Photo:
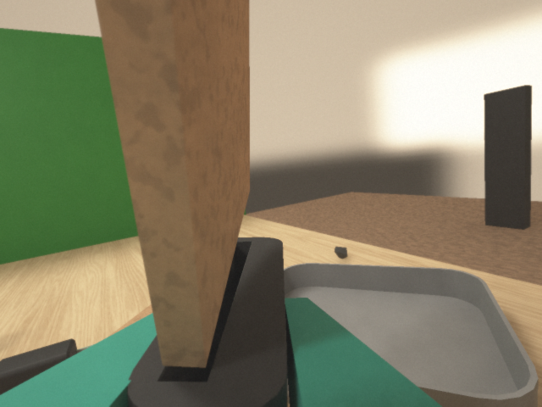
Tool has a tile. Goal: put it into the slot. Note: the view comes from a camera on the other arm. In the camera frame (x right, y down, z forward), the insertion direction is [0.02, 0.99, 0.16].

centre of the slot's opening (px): [226, 279]
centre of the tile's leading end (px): [224, 242]
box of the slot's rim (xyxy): [159, 241, 251, 380]
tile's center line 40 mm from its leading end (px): [215, 38]
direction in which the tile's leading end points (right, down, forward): [-0.03, 0.91, 0.42]
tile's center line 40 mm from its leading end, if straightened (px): [216, 50]
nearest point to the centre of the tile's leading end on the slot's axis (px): [224, 242]
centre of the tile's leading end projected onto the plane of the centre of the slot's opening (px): [225, 279]

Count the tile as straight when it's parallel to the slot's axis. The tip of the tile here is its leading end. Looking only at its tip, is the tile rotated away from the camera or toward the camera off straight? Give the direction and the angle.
Away from the camera, 15.8°

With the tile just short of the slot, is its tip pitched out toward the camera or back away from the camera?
Back away from the camera
